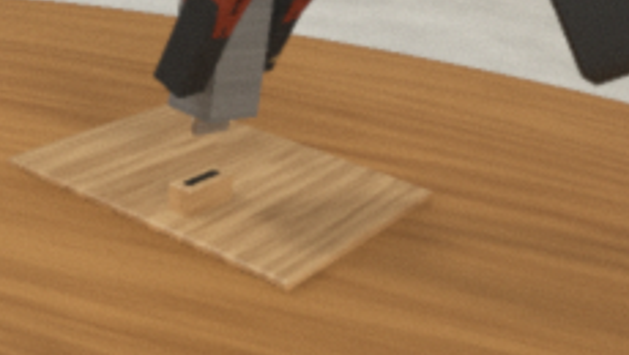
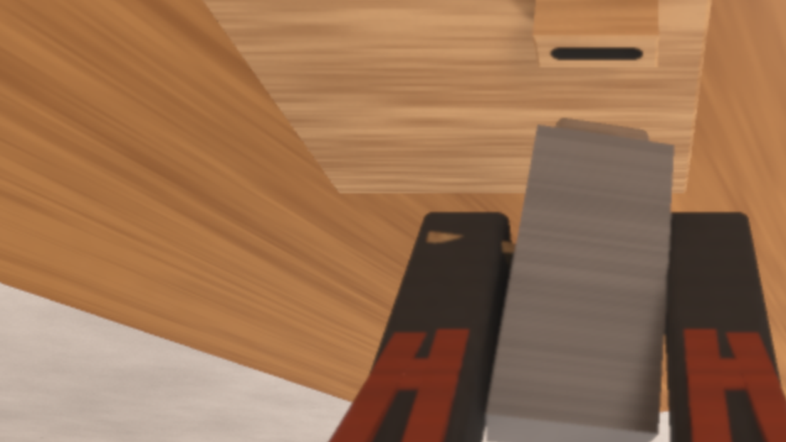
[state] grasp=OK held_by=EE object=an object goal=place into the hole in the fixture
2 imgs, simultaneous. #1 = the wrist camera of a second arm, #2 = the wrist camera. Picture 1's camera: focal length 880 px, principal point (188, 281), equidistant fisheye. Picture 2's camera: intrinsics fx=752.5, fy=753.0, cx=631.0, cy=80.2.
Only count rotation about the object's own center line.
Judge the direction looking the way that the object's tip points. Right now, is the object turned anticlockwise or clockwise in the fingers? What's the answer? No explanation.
Clockwise
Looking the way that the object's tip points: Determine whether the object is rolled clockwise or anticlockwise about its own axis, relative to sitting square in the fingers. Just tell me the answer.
Clockwise
